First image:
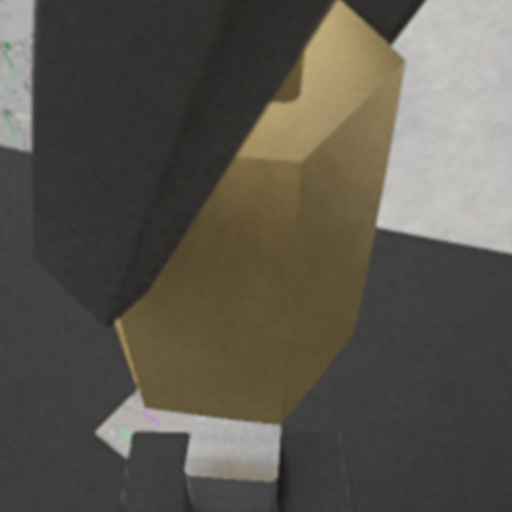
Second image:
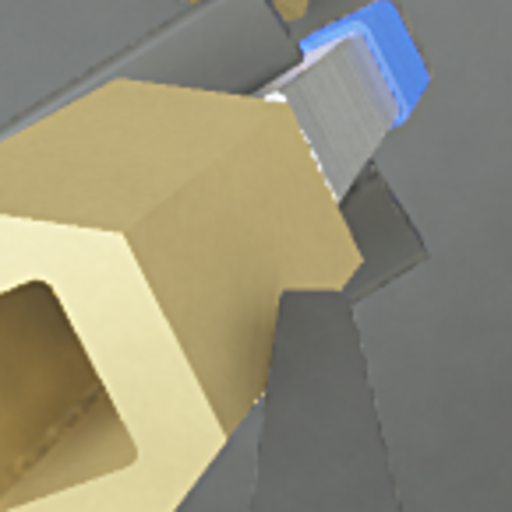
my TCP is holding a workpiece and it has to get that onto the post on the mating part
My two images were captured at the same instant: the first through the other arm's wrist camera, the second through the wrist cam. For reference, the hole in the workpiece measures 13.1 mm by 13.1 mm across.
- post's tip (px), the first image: (234, 440)
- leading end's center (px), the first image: (229, 323)
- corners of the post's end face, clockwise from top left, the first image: (196, 401), (281, 407), (276, 481), (183, 474)
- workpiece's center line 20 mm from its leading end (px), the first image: (223, 200)
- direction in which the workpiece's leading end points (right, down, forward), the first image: [0.01, 0.76, 0.65]
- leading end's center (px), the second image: (196, 233)
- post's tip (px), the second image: (253, 176)
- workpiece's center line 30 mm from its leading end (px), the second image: (49, 365)
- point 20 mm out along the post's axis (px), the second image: (210, 219)
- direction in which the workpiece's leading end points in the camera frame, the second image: [0.16, -0.32, 0.93]
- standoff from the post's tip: 26 mm
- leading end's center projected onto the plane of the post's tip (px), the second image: (253, 176)
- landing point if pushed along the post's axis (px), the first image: (234, 440)
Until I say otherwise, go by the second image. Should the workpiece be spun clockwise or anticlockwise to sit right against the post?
anticlockwise
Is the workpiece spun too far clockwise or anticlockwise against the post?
clockwise
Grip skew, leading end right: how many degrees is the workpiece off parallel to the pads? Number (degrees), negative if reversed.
9
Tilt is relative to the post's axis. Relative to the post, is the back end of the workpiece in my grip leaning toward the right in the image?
No
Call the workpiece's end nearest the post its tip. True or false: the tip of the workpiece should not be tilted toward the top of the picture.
True
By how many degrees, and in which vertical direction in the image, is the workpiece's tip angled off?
4° up
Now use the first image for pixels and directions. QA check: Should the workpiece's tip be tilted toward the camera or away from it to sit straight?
The tip should be tilted 8° toward the camera.
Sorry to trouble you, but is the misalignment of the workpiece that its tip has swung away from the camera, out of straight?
Yes
